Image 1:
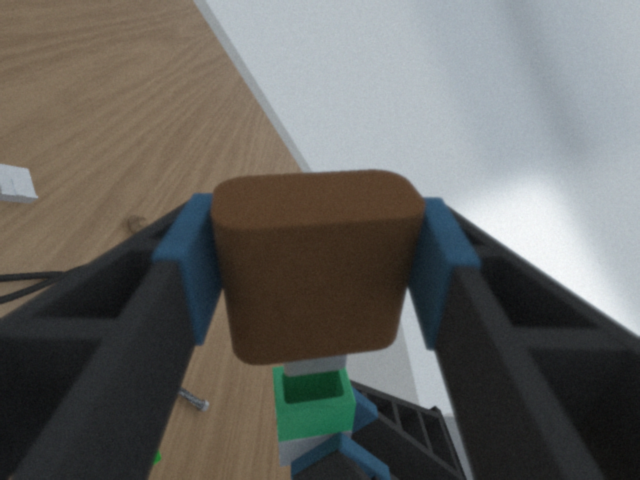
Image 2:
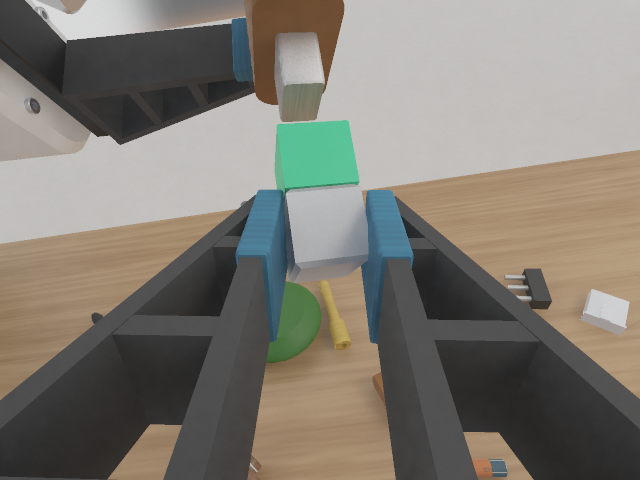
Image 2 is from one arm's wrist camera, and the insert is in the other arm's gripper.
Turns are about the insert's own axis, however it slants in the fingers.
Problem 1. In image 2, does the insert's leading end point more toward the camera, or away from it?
toward
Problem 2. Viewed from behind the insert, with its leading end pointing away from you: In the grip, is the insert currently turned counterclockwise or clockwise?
counterclockwise
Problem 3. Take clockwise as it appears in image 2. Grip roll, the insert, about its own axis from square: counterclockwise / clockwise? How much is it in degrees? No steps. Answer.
clockwise, 11°
